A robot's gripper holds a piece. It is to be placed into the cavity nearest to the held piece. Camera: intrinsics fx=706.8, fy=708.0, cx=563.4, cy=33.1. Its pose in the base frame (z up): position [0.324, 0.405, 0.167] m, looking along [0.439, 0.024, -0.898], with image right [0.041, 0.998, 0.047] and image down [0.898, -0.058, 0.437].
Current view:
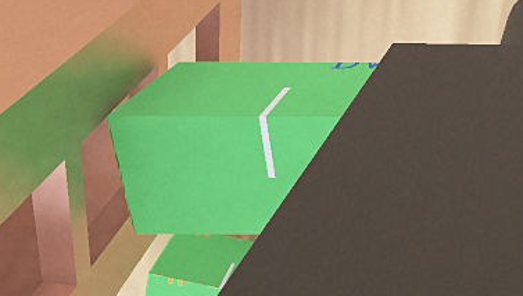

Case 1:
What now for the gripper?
Swing the piece's tail end 8° toward the bottom of the picture and 10° away from the viewer, pivoting on its leading end. Roll it 5° anticlockwise, as seen from its tail end. Move the piece 3.1 mm toward the bottom of the picture and 1.5 mm toward the viewer. Then push it straight in.
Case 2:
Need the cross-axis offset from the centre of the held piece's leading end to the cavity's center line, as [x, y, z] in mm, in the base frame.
[1.4, -0.4, 3.1]
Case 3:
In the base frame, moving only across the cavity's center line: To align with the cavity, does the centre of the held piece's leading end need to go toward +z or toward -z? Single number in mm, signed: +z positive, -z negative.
3.1
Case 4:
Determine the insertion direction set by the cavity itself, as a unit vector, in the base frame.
[-0.26, -0.97, 0.00]
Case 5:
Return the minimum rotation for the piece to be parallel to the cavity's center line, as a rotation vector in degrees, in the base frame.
[-3, 1, -12]
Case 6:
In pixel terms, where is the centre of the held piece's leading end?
(153, 143)
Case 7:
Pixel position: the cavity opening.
(126, 161)
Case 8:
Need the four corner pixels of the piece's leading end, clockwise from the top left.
(106, 118), (172, 68), (191, 163), (132, 225)
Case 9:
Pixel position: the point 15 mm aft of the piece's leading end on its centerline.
(252, 143)
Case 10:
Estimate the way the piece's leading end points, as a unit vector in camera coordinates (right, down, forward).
[-1.00, -0.01, 0.00]
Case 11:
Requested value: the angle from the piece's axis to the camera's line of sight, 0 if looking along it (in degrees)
60
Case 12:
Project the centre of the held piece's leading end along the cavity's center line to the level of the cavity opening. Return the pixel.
(136, 140)
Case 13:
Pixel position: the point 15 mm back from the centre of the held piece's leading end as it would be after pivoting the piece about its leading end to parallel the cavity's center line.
(255, 158)
